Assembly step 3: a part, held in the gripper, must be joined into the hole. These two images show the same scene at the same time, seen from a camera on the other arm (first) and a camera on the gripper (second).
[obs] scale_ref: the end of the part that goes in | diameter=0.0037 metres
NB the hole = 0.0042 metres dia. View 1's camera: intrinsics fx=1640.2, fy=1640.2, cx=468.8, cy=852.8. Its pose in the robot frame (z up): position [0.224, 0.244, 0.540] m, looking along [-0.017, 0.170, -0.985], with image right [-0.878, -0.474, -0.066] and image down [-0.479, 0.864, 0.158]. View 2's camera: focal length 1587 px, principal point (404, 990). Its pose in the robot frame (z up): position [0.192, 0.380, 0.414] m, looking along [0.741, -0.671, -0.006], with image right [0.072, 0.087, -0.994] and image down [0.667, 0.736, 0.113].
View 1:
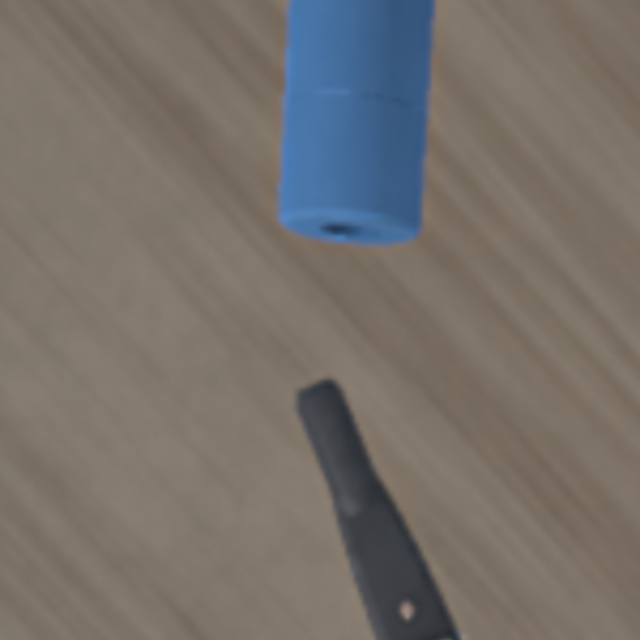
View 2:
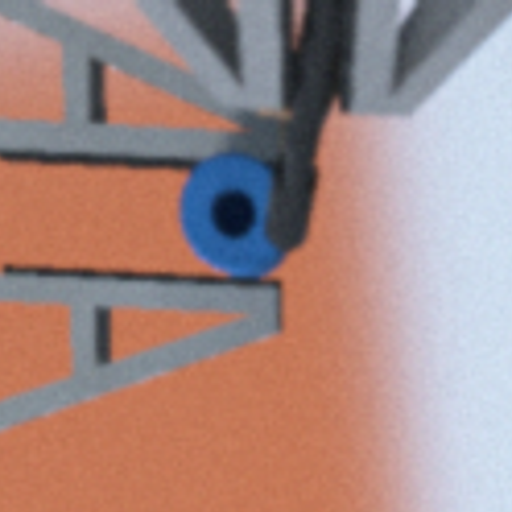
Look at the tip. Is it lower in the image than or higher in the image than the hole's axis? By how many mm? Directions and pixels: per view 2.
2.3 mm lower

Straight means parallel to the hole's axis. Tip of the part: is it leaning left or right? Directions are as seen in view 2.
Left.

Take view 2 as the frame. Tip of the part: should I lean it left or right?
Right.

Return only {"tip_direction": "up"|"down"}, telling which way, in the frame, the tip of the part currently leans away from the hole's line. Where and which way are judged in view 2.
{"tip_direction": "down"}
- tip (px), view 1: (313, 384)
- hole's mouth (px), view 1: (349, 231)
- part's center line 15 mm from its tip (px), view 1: (391, 574)
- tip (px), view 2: (285, 236)
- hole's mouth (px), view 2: (233, 212)
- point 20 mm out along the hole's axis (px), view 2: (222, 198)
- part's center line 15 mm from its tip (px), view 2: (302, 133)
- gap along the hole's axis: 10.0 mm
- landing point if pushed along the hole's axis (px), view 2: (286, 241)
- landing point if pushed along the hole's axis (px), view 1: (320, 241)
